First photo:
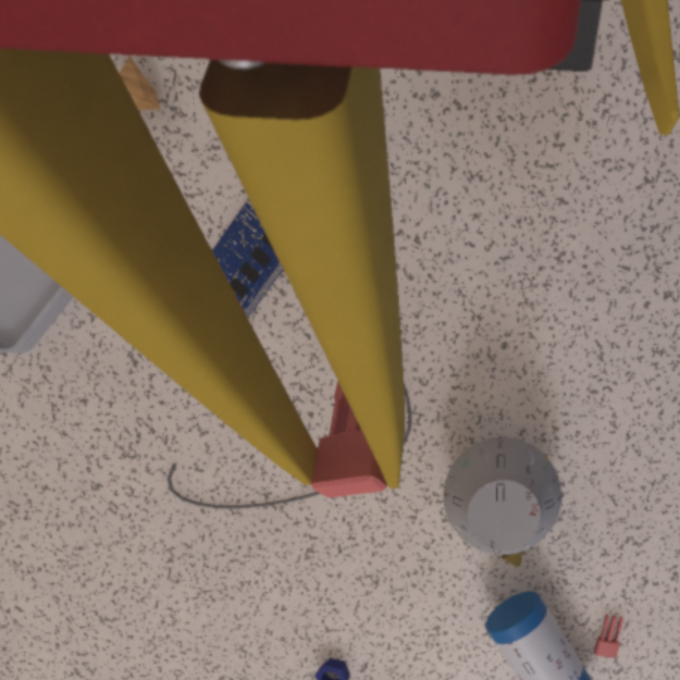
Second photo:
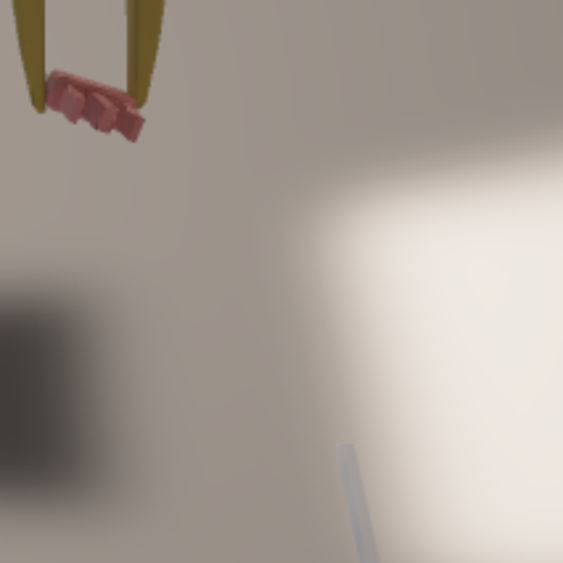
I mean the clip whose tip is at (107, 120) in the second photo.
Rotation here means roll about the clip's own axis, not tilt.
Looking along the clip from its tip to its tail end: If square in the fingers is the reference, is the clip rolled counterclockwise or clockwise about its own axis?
clockwise
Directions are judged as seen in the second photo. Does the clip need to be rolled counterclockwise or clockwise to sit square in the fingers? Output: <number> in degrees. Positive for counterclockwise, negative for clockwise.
21
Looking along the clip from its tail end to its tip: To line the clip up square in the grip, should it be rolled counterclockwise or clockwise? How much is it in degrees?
21 deg clockwise
